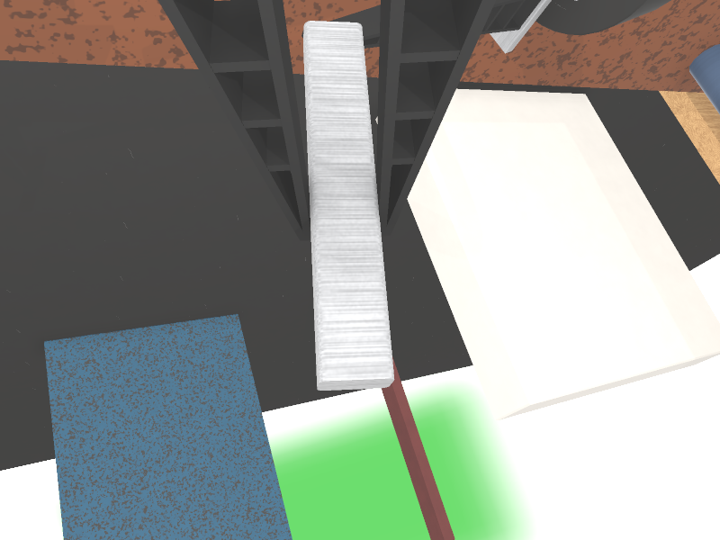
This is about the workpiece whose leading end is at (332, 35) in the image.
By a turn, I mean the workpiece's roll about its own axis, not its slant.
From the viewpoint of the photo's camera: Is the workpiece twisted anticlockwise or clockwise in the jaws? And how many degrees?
Clockwise, 7.1°
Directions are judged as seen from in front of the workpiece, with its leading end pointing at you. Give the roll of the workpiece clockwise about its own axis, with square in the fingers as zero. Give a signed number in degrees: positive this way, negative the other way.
-7.1
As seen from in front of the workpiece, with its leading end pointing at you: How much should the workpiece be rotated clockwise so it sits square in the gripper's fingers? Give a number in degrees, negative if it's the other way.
+7.1
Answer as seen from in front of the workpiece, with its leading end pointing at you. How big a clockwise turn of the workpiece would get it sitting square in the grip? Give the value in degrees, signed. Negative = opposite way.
+7.1
